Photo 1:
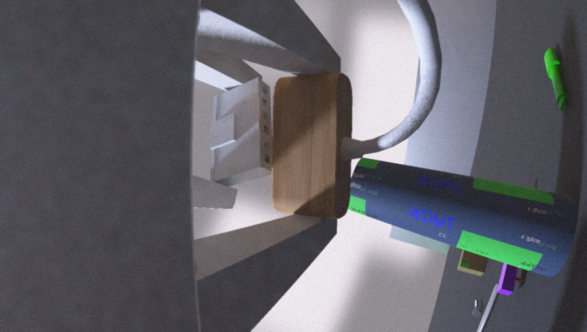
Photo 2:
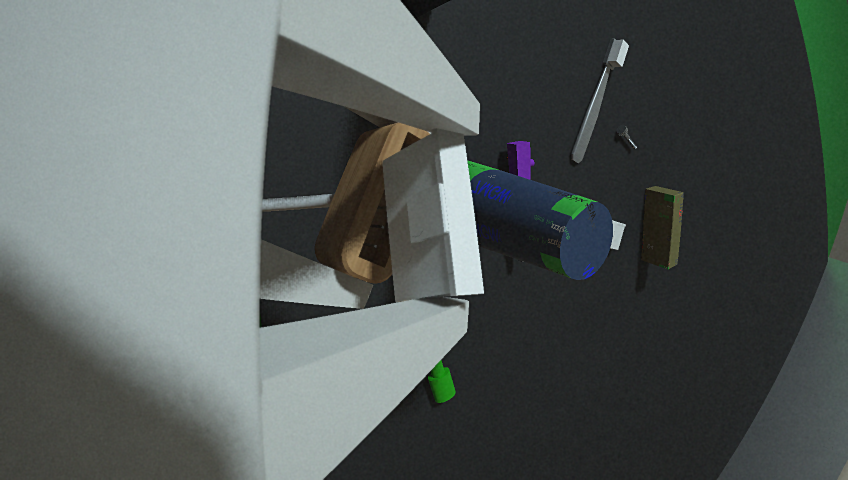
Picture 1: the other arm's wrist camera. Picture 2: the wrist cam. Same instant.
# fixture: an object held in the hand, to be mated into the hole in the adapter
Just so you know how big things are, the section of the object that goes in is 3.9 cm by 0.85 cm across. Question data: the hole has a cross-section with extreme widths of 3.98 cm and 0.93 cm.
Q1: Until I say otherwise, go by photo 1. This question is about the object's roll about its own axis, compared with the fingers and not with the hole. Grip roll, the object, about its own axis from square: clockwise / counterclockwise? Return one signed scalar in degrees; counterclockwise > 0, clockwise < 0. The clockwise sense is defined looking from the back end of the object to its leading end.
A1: -1

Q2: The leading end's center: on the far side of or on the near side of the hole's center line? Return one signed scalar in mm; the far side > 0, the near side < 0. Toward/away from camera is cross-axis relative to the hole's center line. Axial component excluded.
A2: 1

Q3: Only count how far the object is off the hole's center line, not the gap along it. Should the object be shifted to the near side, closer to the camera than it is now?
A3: Yes

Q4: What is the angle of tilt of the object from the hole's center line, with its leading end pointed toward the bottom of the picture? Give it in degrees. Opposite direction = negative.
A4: -17

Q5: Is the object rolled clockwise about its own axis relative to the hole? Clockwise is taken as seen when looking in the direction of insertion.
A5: no
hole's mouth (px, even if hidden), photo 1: (283, 147)
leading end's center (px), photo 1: (265, 122)
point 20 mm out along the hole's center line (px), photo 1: (239, 146)
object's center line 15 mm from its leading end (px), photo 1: (235, 134)
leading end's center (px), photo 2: (400, 230)
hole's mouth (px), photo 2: (396, 198)
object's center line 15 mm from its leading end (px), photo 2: (435, 217)
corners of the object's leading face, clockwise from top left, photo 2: (381, 161), (405, 164), (419, 300), (394, 302)
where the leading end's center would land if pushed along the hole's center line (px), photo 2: (386, 228)
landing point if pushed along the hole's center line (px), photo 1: (284, 122)

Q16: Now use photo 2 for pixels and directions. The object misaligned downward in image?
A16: Yes

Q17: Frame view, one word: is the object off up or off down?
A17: down
